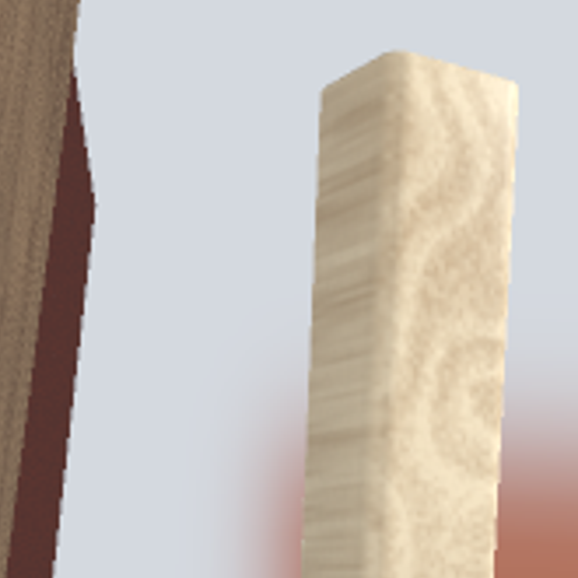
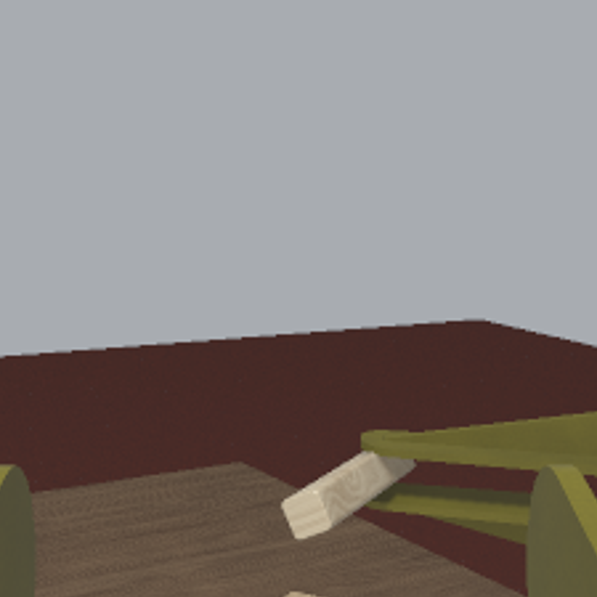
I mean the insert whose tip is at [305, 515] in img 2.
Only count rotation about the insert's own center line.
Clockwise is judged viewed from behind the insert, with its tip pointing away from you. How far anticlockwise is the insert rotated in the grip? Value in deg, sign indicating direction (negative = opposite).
-31
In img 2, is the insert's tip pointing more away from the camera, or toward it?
Toward
